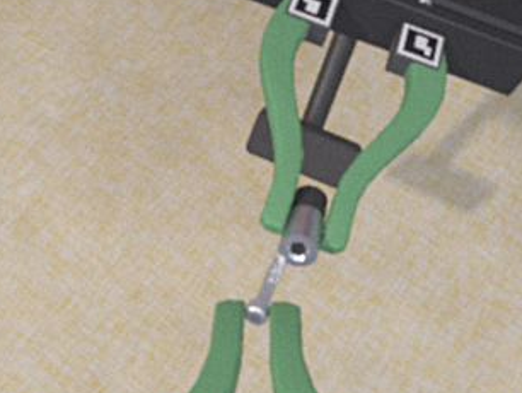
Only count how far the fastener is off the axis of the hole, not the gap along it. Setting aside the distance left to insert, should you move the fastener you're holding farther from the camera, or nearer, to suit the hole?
Farther

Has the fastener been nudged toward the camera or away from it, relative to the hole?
Toward it

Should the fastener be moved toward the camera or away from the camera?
away from the camera

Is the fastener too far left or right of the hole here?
left

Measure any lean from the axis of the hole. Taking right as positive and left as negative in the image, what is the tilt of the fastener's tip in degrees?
6°
